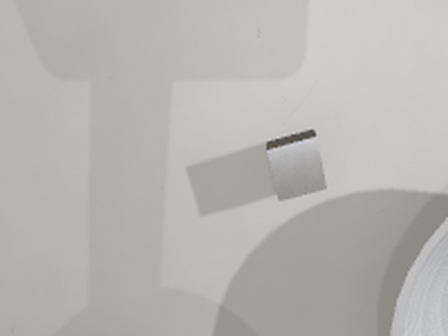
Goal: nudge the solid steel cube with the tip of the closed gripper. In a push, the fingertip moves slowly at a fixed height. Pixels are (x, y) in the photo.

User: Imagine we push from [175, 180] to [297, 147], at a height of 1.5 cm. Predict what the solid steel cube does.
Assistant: It slides, and turns clockwise by about 45° (seen from above).
